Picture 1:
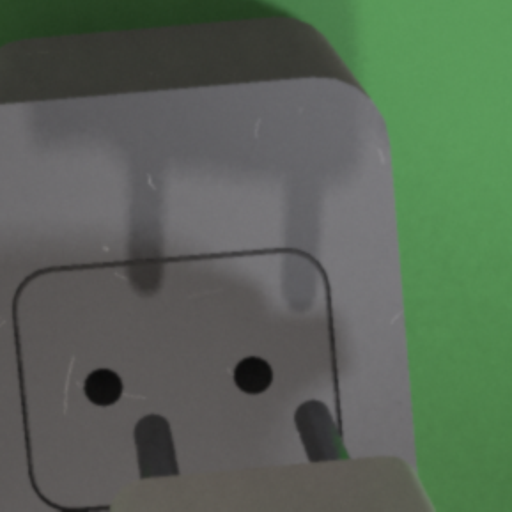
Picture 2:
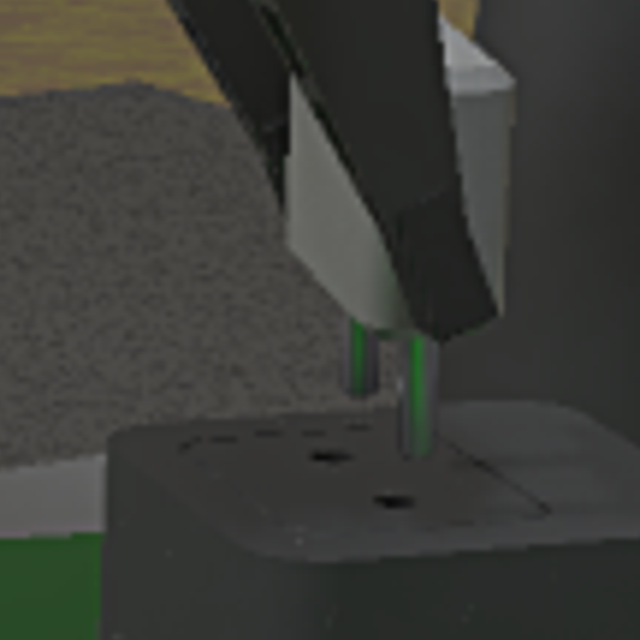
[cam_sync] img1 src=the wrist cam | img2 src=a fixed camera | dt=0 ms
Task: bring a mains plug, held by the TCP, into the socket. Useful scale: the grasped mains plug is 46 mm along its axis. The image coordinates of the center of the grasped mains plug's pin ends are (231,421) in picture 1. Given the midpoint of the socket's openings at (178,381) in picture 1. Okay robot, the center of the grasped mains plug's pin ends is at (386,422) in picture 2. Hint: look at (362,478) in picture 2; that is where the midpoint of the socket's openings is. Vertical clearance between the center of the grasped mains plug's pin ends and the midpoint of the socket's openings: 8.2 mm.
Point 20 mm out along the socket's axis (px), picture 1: (187,500)
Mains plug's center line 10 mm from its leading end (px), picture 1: (250,487)
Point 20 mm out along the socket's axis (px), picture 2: (371,307)
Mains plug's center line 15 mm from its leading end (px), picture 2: (391,296)
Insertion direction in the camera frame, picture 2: [-0.07, 0.97, 0.23]
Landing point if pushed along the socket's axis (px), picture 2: (383,493)
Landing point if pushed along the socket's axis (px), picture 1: (225,377)
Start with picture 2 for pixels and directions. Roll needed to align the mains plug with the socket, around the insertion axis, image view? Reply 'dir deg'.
ccw 3
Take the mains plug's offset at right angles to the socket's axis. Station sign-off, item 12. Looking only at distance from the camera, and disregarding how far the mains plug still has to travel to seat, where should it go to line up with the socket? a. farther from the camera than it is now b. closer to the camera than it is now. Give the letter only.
a
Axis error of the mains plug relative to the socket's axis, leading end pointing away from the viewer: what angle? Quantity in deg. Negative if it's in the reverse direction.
6
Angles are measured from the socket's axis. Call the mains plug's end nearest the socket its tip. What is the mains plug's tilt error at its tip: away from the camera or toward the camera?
The tip is off by 6° away from the camera.
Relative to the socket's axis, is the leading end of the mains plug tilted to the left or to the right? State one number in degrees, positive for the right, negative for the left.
1
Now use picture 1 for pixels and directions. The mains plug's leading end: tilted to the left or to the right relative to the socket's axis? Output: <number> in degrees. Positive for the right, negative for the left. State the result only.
-5
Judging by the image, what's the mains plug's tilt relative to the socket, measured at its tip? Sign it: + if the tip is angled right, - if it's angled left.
-5°
